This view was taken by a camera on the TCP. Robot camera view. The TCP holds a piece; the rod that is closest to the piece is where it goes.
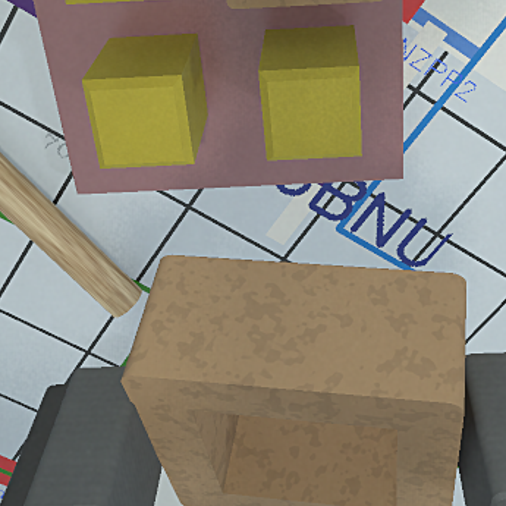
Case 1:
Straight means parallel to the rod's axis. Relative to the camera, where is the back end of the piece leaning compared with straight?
Away from the camera
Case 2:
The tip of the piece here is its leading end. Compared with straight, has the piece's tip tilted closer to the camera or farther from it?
Closer to the camera.
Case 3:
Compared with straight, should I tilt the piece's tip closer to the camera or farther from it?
Farther from the camera.
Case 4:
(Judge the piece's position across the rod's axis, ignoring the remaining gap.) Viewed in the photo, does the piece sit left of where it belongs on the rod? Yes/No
No
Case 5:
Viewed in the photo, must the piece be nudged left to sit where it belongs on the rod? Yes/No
Yes
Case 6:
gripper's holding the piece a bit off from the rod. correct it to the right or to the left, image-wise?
to the left
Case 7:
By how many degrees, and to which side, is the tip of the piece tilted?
8° to the right
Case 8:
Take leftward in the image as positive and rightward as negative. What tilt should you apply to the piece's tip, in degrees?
8°
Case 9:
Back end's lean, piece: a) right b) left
b
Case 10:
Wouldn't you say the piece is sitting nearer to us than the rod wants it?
Yes
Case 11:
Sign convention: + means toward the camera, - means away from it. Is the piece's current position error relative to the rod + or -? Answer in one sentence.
The error is +.
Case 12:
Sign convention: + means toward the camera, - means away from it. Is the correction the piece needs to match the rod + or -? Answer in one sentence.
The correction is -.
